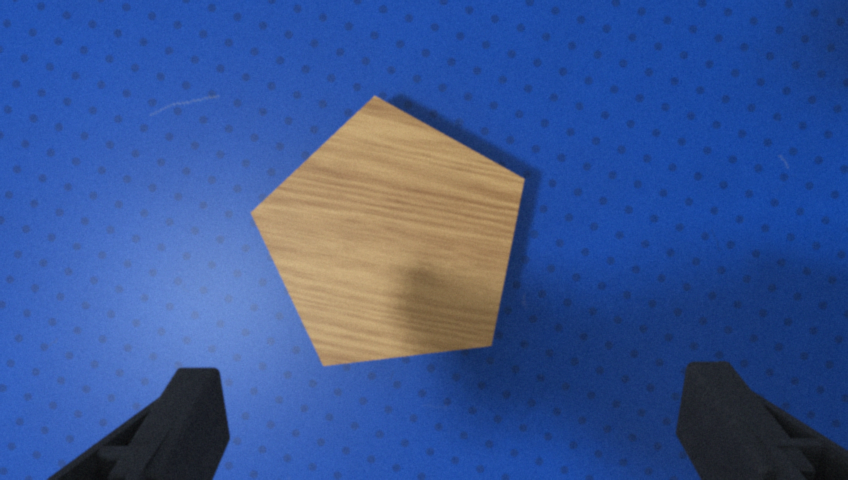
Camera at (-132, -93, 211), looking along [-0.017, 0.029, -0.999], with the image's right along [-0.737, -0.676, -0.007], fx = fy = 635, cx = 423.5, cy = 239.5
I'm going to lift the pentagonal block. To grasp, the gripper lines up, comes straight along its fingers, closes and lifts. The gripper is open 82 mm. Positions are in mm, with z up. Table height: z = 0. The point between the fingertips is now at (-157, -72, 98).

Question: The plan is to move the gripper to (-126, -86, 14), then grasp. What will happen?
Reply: A finger hits the pentagonal block on the way in.

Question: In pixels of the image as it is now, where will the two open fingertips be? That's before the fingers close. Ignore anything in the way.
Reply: (268, 224) and (532, 220)

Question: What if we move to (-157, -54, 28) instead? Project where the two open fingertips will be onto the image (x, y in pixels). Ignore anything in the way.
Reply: (260, 379) and (542, 376)

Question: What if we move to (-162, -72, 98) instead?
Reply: (243, 420) and (697, 414)

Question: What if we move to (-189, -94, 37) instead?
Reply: (433, 357) and (730, 353)

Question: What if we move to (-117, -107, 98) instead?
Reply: (188, 108) and (649, 101)

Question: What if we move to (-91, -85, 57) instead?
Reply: (113, 134) and (451, 129)

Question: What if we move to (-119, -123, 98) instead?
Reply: (258, 48) and (721, 41)
